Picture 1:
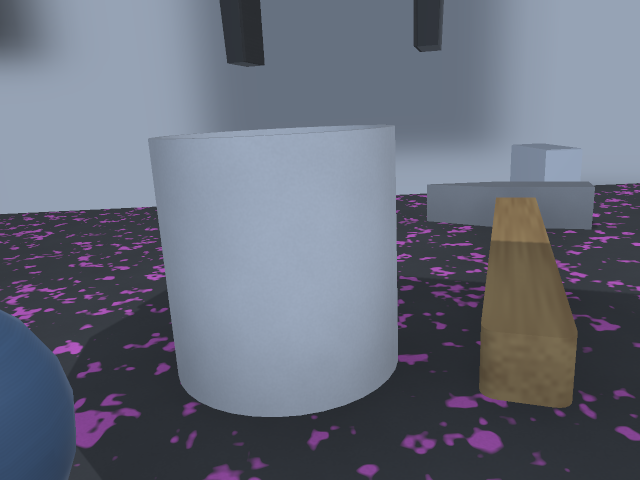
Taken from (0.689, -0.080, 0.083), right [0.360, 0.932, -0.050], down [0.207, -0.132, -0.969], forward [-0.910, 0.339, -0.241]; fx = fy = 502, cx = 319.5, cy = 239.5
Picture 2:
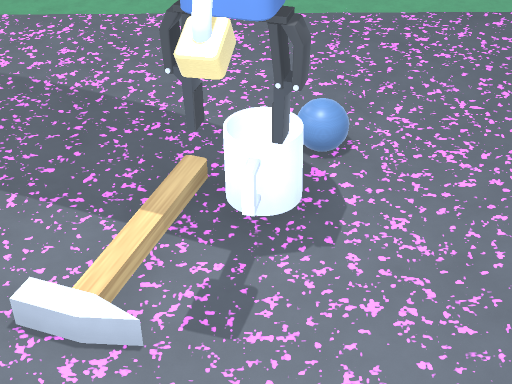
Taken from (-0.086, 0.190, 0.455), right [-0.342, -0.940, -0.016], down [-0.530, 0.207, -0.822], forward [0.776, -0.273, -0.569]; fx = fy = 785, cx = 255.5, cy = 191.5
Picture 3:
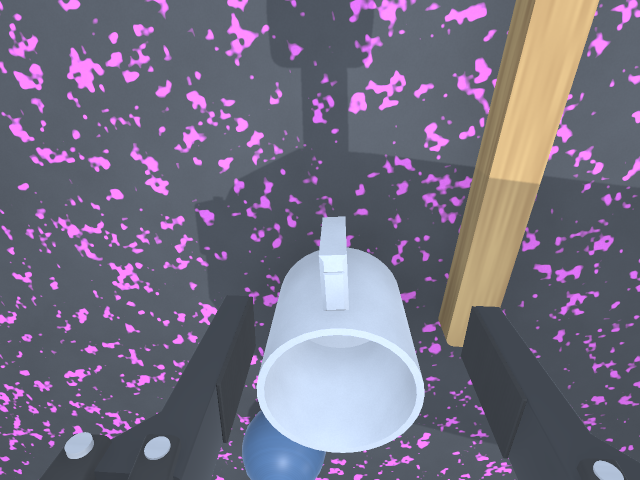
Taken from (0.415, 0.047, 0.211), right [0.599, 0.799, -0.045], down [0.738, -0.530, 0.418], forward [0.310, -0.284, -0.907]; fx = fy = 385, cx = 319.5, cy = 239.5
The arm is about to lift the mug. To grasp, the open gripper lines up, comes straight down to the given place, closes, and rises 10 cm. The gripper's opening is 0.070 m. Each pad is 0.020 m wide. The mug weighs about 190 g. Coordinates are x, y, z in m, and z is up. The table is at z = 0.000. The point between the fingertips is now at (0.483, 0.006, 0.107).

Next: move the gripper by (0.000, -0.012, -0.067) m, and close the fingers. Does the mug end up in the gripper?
Yes

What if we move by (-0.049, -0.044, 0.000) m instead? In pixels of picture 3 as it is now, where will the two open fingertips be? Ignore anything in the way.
(57, 285) and (269, 294)

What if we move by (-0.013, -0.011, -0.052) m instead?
(240, 244) and (394, 250)

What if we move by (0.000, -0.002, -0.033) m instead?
(265, 276) and (436, 283)

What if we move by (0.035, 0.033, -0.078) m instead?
(376, 246) and (512, 251)
